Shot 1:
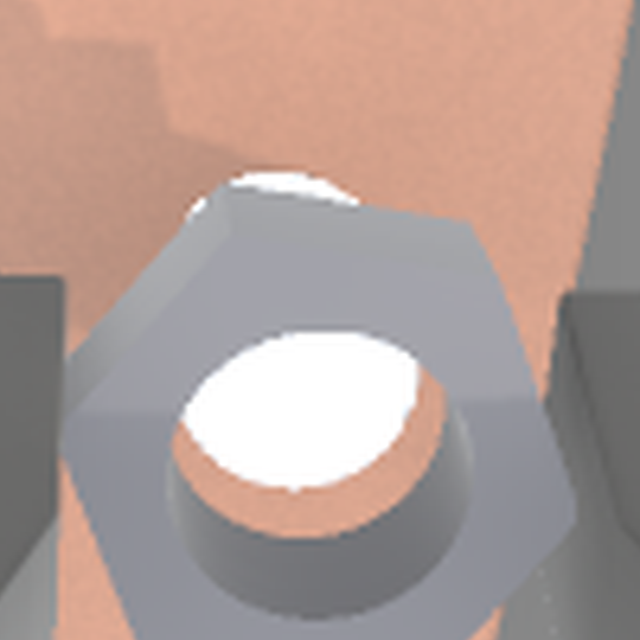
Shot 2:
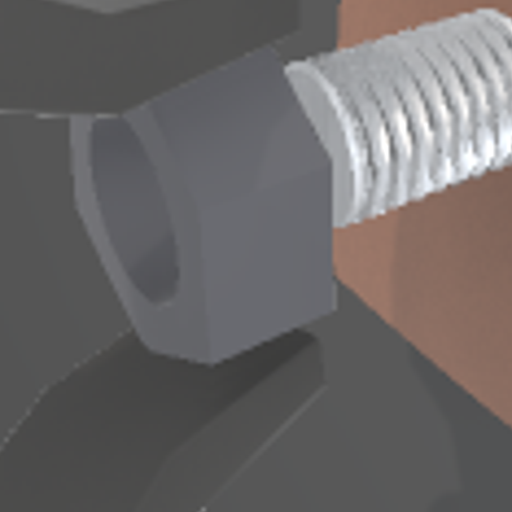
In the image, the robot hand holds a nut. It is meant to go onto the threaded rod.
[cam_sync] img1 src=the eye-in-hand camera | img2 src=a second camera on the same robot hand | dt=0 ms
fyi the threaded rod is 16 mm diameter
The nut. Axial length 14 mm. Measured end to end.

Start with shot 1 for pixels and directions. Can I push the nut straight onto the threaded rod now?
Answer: Yes. It's lined up and straight, so guide it straight on.
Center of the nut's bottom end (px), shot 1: (305, 405)
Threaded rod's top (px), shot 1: (296, 374)
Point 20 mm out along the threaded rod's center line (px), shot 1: (319, 476)
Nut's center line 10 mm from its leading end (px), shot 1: (316, 458)
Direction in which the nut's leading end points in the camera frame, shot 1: [-0.01, -0.07, 1.00]
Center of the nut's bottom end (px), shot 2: (257, 165)
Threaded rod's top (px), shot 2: (310, 147)
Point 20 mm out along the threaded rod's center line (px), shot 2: (129, 209)
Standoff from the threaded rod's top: 6.3 mm
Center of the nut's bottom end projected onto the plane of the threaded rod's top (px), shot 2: (311, 147)
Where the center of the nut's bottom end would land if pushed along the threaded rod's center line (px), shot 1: (298, 376)
